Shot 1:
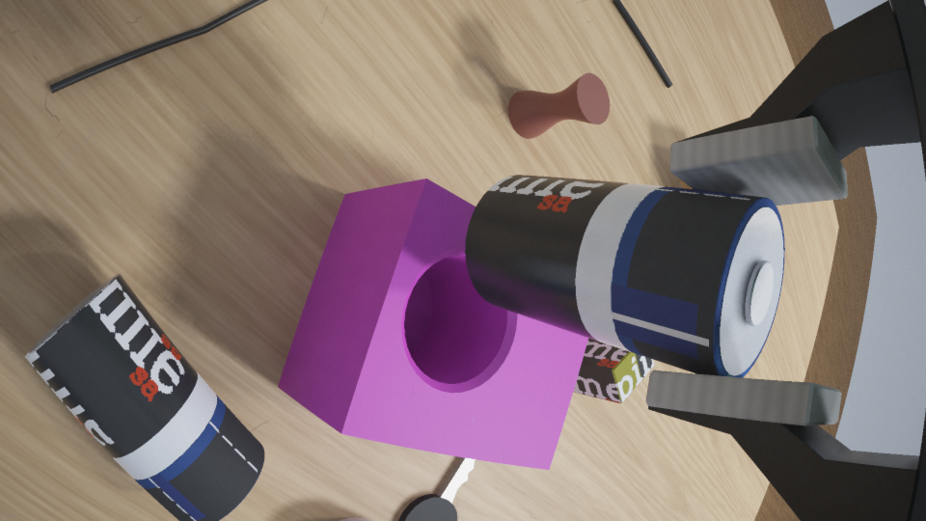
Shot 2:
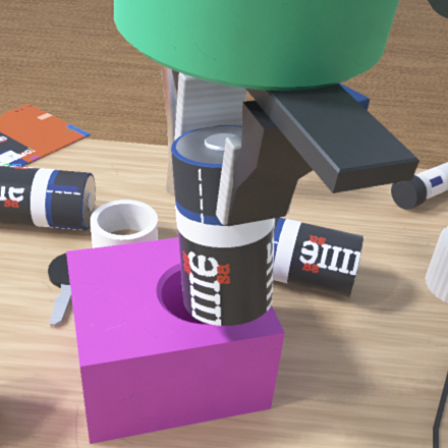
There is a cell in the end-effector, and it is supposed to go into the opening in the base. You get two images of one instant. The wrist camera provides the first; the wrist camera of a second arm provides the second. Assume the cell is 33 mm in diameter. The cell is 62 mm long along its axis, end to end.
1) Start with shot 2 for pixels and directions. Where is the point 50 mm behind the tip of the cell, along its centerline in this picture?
[224, 175]

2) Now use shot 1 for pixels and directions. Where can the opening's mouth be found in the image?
[464, 321]

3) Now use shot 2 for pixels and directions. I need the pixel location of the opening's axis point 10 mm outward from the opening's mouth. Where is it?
[204, 271]

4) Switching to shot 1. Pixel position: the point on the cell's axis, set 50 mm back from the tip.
[702, 280]

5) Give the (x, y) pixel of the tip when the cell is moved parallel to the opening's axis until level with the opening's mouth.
[478, 242]

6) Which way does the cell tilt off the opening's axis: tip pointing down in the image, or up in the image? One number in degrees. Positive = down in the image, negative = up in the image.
-8

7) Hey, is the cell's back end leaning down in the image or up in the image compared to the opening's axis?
Down

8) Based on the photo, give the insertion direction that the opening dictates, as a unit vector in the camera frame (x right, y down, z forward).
[-0.61, -0.02, 0.79]

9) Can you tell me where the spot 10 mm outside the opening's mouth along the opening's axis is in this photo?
[489, 325]

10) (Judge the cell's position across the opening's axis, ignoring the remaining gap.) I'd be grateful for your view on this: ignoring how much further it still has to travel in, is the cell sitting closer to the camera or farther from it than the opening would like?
farther

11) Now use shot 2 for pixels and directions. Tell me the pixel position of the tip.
[227, 297]

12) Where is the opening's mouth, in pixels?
[203, 290]

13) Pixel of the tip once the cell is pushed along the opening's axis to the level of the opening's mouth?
[225, 325]

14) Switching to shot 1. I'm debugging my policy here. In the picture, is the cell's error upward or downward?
Upward

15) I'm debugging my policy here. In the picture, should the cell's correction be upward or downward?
Downward

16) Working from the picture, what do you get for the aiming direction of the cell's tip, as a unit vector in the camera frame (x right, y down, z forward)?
[-0.61, -0.16, 0.77]

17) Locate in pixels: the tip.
[517, 242]

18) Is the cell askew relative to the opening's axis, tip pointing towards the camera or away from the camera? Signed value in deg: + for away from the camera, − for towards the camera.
-1

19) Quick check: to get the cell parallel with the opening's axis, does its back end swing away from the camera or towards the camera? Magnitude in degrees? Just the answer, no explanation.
Towards, 1°

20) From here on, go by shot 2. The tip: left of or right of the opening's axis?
Right
